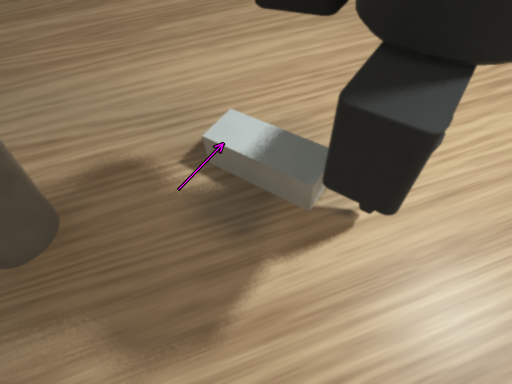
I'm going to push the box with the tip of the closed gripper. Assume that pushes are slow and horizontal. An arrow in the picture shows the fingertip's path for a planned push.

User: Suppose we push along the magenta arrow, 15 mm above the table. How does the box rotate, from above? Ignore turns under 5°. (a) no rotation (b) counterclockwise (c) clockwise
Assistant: c
